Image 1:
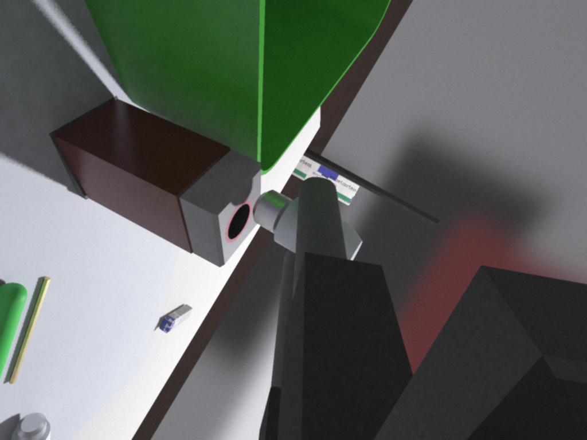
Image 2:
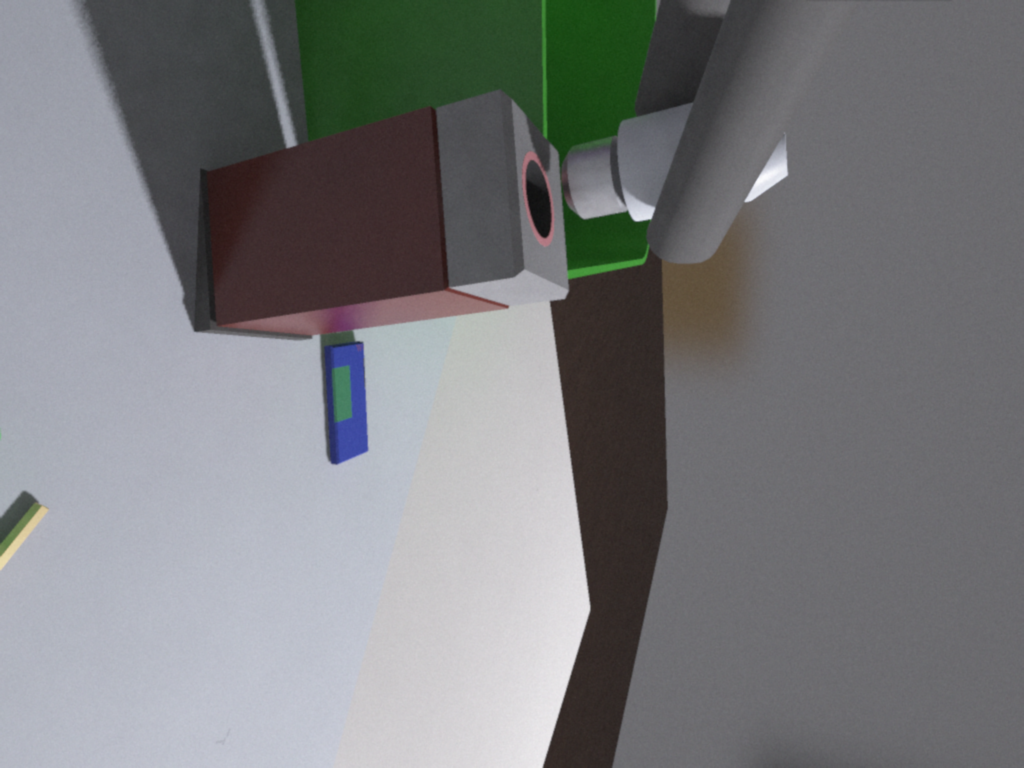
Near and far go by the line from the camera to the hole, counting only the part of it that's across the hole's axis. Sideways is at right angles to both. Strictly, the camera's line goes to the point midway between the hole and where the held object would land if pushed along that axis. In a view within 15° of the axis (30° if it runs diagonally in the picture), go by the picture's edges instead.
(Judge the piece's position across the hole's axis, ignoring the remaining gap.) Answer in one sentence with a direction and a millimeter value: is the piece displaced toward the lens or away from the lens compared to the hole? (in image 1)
It is displaced 1.3 mm away from the lens.

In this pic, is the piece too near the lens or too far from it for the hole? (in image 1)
Too far

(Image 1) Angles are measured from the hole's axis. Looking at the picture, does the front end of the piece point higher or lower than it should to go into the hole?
higher

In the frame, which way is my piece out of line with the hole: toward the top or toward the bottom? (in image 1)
top

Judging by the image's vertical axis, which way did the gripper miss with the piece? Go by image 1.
Up

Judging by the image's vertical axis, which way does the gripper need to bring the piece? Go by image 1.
Down
